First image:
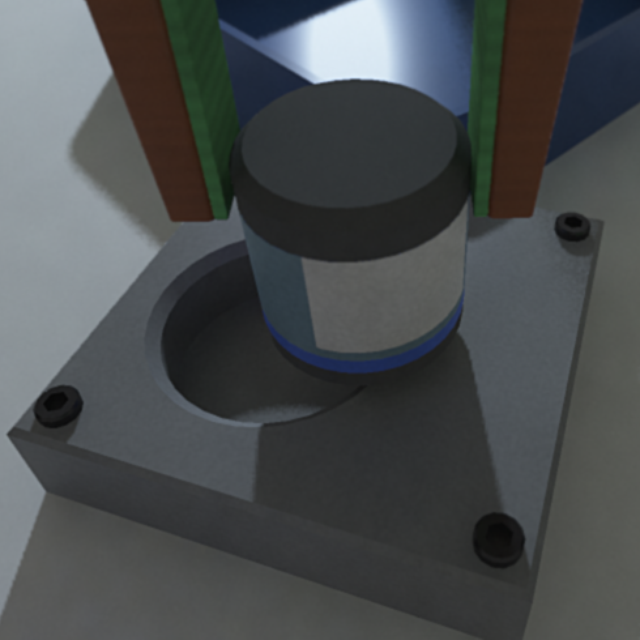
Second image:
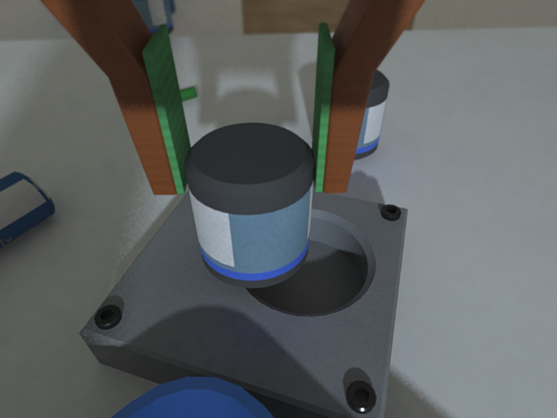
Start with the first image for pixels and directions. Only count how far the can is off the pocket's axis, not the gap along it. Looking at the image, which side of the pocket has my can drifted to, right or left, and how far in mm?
Right, 14.5 mm
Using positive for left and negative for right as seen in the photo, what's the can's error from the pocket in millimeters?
-14.5 mm
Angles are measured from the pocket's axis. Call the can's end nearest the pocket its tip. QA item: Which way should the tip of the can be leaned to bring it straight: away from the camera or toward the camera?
The tip should be leaned 2° toward the camera.
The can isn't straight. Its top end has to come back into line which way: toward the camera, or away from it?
away
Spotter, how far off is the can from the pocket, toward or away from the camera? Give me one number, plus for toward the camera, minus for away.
+3.2 mm
